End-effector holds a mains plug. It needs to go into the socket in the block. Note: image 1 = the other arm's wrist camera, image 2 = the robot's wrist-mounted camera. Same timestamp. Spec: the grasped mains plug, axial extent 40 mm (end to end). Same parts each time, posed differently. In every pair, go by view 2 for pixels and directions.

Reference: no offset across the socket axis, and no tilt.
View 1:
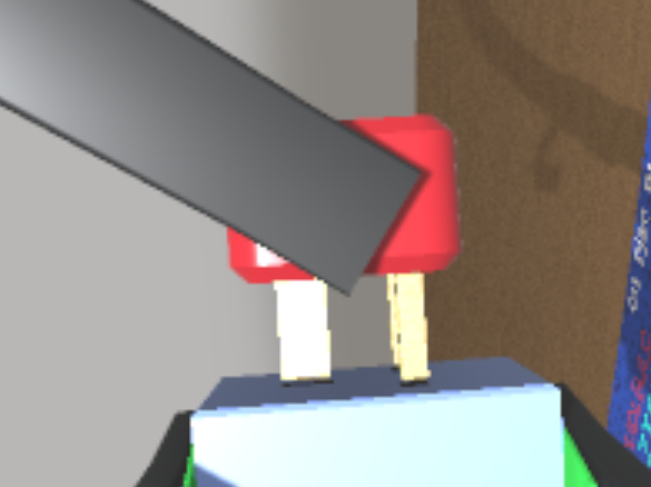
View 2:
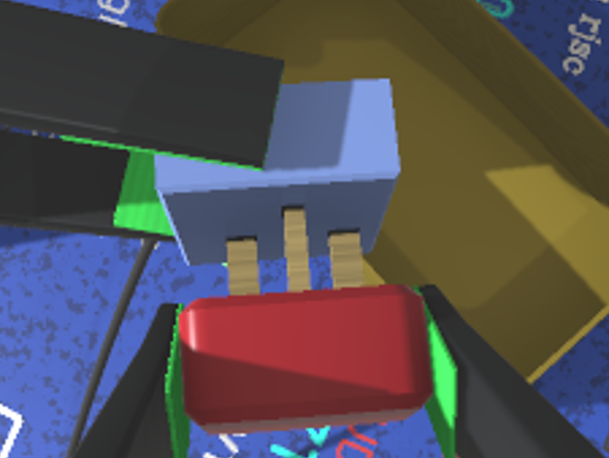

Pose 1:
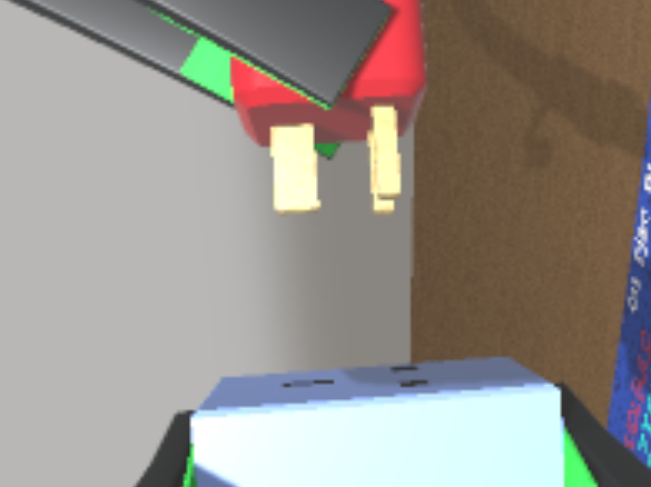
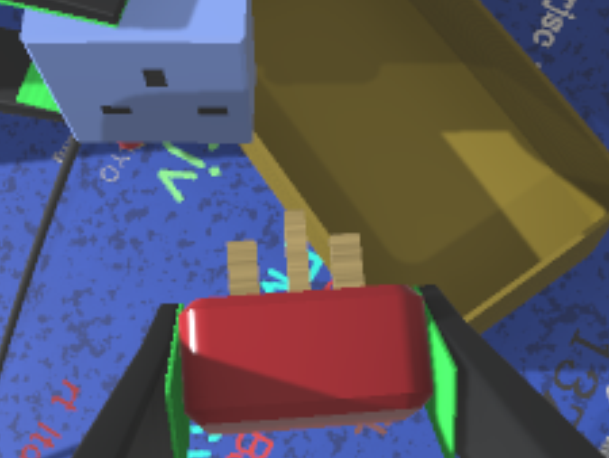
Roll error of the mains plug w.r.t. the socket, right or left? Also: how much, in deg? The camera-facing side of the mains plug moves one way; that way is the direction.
0.0°
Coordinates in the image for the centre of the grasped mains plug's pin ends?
(293, 226)
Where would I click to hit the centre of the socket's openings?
(159, 93)
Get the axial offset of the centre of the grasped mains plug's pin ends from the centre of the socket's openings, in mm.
29.4 mm

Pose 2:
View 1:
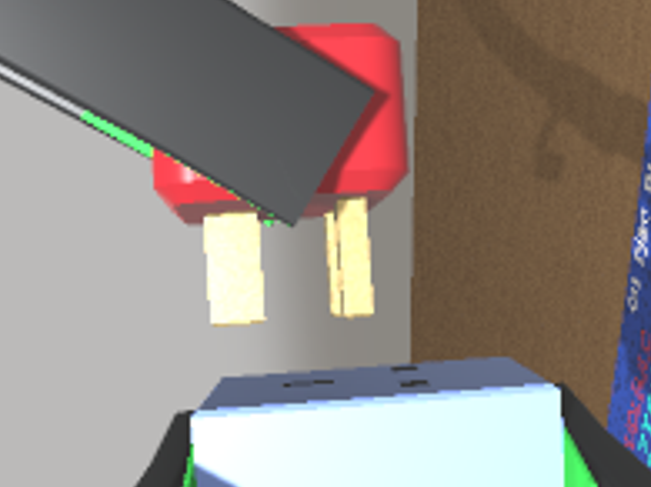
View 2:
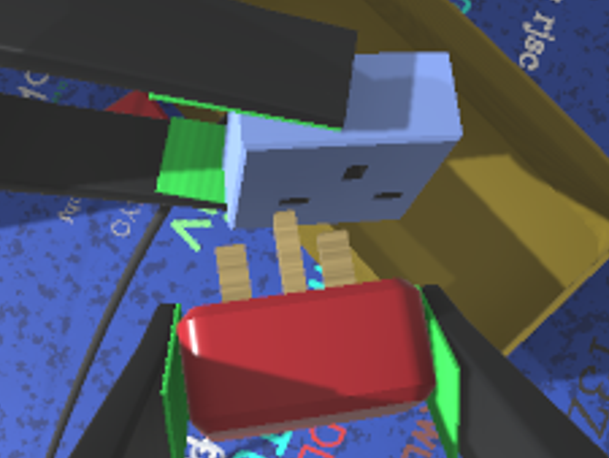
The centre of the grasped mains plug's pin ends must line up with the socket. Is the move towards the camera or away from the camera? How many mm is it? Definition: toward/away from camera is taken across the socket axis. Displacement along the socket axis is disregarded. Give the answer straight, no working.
Away, 12.2 mm
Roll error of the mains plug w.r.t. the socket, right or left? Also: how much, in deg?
Left, 4.0°
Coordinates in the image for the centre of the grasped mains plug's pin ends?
(282, 227)
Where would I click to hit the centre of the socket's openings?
(348, 184)
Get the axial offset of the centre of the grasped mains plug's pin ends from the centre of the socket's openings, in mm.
11.6 mm
